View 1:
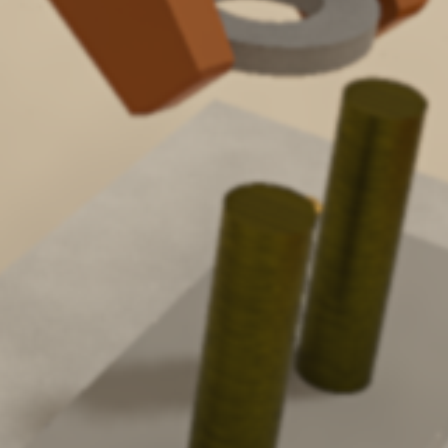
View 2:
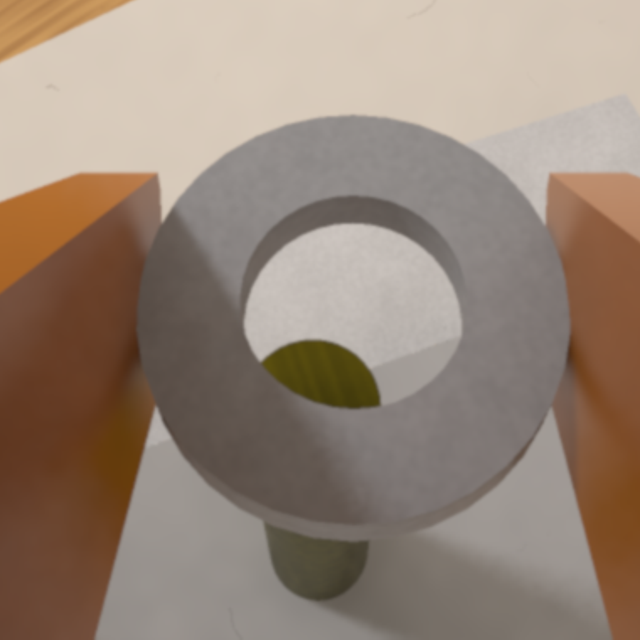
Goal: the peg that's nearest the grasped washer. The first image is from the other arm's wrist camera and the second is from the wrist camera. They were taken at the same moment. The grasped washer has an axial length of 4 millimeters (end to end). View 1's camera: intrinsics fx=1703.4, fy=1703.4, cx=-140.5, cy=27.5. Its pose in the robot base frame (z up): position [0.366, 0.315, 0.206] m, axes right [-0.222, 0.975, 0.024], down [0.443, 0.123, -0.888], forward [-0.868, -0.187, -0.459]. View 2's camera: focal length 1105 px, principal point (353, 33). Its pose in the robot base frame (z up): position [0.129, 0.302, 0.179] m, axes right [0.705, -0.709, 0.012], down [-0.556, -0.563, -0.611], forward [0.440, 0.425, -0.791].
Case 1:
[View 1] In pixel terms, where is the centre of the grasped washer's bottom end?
(259, 24)
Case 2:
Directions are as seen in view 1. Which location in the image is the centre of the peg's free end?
(270, 207)
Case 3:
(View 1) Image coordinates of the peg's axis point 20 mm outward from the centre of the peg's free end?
(289, 85)
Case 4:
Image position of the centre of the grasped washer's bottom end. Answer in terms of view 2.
(353, 321)
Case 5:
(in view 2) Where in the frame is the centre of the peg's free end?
(311, 406)
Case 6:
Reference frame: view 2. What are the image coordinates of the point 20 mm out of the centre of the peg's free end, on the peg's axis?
(307, 321)
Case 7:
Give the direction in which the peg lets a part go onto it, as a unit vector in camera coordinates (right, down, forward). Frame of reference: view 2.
[-0.01, 0.61, 0.79]
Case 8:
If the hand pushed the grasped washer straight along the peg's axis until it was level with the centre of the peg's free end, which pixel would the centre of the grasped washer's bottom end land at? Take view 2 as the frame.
(349, 445)
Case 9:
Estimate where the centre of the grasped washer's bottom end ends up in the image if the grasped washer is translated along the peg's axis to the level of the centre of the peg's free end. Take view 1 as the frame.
(233, 202)
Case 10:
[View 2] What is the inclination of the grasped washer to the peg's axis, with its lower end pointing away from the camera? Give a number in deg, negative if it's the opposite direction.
0
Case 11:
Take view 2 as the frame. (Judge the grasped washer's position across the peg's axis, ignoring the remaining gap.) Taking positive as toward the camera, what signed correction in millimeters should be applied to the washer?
-3.8 mm
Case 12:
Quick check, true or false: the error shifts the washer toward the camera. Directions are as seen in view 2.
True
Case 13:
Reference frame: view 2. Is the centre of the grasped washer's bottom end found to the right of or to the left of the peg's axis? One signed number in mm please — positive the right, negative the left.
3.5
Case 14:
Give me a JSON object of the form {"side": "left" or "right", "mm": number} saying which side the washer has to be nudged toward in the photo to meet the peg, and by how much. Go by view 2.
{"side": "left", "mm": 3.5}
